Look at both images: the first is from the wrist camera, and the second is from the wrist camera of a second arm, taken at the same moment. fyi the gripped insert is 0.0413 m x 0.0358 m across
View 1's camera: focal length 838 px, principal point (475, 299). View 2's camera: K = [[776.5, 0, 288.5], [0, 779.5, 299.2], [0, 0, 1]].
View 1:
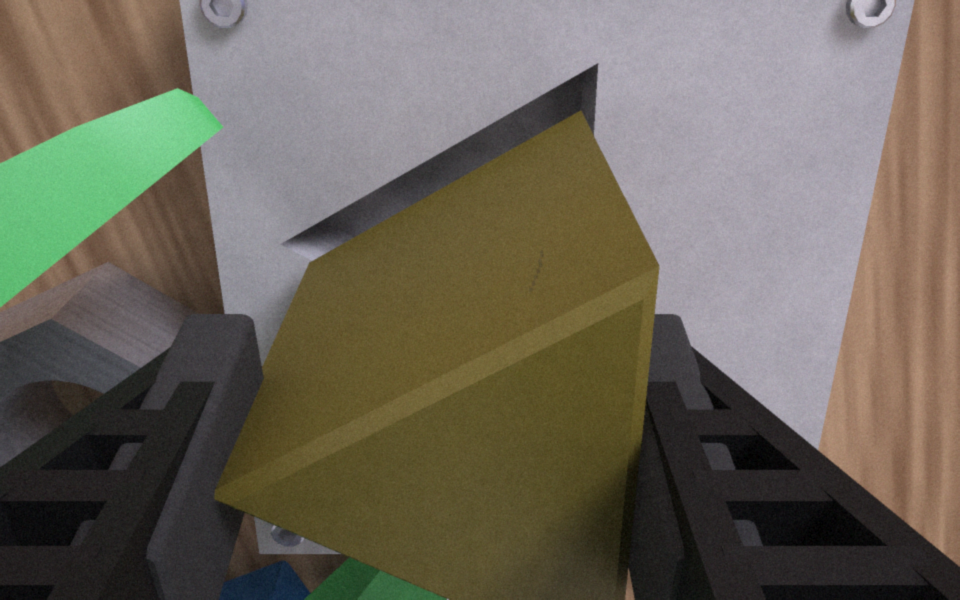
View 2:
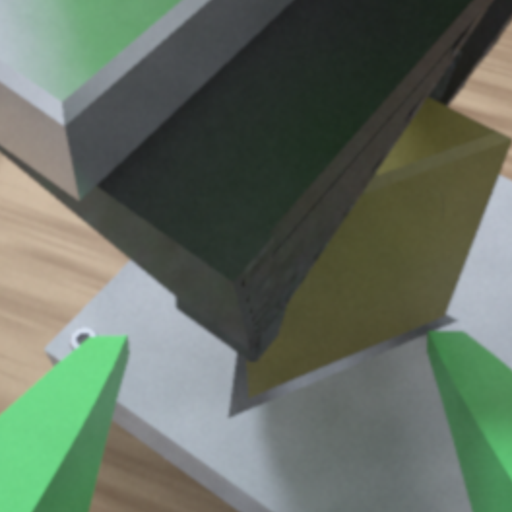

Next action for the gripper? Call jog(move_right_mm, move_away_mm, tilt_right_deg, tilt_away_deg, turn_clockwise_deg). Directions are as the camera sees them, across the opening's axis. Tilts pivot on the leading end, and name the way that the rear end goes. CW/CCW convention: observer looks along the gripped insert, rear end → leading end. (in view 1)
jog(0.0, -1.5, 0, 0, 0)
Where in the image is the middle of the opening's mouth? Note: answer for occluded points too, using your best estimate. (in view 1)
(484, 244)
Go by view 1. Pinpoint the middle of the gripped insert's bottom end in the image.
(484, 258)
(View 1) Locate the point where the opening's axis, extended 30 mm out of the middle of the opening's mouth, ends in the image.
(487, 350)
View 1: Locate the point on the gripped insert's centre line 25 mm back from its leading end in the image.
(487, 347)
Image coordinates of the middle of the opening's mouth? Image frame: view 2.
(314, 308)
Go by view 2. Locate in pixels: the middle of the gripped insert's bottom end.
(321, 308)
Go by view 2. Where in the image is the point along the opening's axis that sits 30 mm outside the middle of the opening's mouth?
(323, 216)
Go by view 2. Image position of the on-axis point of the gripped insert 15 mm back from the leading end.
(326, 266)
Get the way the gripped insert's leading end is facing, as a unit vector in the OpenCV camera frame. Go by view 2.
[-0.02, 0.51, 0.86]
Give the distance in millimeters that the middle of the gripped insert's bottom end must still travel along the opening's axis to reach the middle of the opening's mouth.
1.6 mm
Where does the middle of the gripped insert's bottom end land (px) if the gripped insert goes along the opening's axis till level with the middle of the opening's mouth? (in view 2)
(321, 312)
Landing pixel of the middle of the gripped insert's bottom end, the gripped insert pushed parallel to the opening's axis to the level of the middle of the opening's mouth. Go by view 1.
(484, 254)
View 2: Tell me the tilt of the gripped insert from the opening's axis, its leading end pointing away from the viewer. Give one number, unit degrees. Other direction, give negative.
0
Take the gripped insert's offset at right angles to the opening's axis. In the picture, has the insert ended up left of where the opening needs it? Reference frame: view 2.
No
